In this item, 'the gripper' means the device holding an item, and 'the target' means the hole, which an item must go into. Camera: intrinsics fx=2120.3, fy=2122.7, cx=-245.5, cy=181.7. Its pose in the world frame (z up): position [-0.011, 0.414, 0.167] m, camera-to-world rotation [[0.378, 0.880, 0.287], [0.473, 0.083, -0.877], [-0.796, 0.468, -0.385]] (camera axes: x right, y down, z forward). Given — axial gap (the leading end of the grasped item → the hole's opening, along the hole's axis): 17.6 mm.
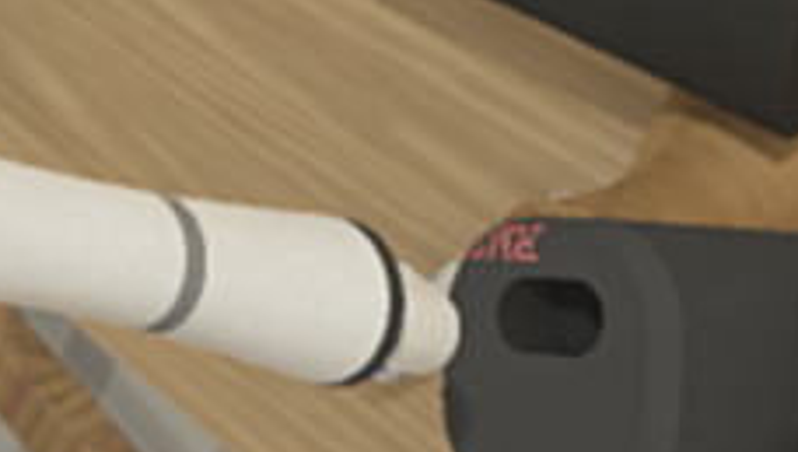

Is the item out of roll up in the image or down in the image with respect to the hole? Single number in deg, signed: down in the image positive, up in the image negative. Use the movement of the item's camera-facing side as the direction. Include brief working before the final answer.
Across its tip, its midline runs from (392, 350) to (429, 284)
Matched to the hole, that would run from (406, 356) to (416, 279)
So it's rolled about 29° down in the image
So: +29

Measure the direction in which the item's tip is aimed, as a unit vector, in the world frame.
[0.62, 0.01, -0.78]

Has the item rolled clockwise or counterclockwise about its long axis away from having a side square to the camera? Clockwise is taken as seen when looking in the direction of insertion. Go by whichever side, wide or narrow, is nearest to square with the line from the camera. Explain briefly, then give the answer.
Across its tip, its midline runs from (392, 350) to (429, 284)
Square to the camera, that would run from (403, 355) to (419, 279)
So it's rolled about 23° clockwise
So: clockwise

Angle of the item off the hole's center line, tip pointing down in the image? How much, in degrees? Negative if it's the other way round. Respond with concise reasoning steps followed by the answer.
Tip at (411, 317)
30 mm back along its center line: (26, 236)
If it were straight, that would be at (20, 302)
The difference has a component of 66.9 px up in the image
At about 17.9 px/mm, that's 66.9 / 17.9 = 3.7 mm
Its tail end leans asin(3.7 / 30) = 7° that way, so its tip points down in the image
So: +7

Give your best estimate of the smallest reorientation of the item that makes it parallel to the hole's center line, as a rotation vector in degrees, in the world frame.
[-1, 7, 0]

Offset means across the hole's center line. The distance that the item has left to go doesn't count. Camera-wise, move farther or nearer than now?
Farther
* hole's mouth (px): (548, 316)
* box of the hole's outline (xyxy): [497, 276, 603, 357]
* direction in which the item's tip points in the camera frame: [0.86, 0.18, 0.47]
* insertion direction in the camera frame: [0.88, 0.06, 0.48]
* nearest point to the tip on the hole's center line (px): (358, 308)
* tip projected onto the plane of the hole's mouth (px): (603, 324)
